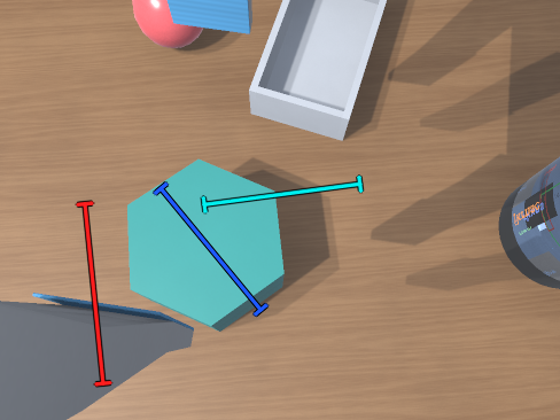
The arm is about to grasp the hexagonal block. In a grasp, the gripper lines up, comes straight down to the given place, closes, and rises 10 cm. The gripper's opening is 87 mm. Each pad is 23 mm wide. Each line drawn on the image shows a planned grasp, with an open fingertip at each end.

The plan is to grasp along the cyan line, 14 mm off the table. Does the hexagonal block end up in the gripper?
No.
